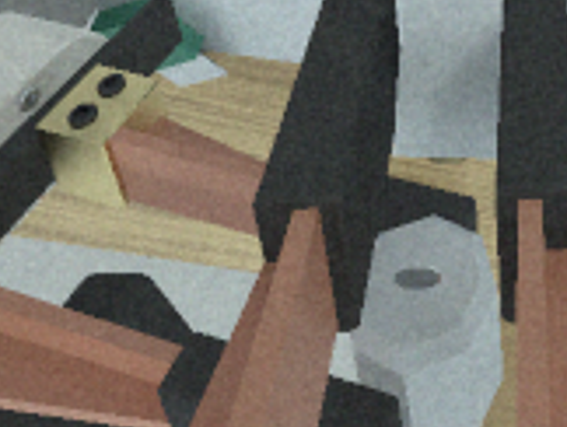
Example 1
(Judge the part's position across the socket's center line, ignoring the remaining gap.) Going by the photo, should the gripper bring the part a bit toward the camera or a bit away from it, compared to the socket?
A bit toward the camera, 6.0 mm.

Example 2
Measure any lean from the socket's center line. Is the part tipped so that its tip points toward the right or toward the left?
Its tip points toward the left.

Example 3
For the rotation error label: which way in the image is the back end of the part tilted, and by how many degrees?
Right, 5.6°

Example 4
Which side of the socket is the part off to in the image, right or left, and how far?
Right, 6.9 mm

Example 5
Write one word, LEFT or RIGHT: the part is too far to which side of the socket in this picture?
RIGHT
